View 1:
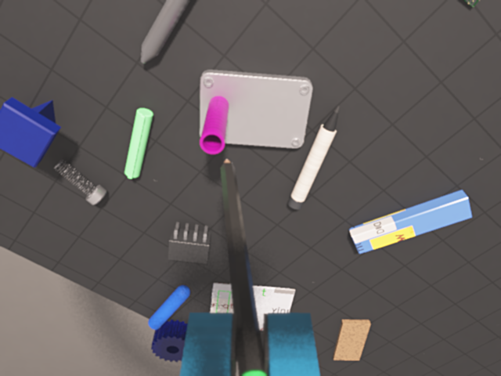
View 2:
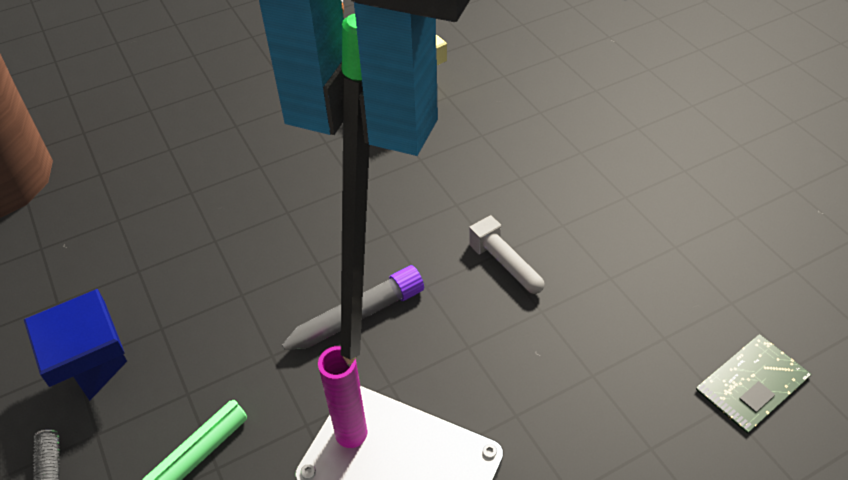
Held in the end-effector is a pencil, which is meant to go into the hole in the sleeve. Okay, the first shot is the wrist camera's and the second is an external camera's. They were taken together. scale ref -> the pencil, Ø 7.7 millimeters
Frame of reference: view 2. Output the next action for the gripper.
Swing the pencil's back end 6° to the left, pivoting on its leading end. Shift the pencil 4 mm to the left and 9 mm away from the viewer. Then guide it straight in.
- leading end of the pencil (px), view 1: (226,159)
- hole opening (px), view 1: (212,143)
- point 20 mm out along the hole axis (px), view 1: (209,160)
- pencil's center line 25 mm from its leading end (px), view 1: (229,182)
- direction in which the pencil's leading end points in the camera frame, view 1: [-0.11, -0.52, 0.85]
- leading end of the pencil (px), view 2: (349,365)
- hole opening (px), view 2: (336,362)
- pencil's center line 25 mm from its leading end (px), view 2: (350,324)
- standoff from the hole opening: 10 mm
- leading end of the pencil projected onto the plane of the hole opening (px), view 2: (352,379)
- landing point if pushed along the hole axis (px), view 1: (227,150)
